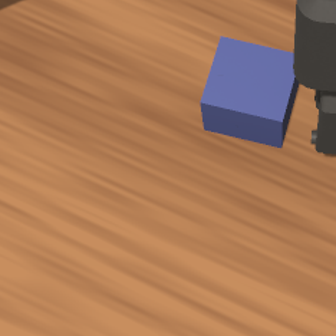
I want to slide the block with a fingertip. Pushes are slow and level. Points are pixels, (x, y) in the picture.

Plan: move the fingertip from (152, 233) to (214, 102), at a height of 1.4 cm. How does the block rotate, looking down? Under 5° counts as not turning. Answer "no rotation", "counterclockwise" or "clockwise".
clockwise
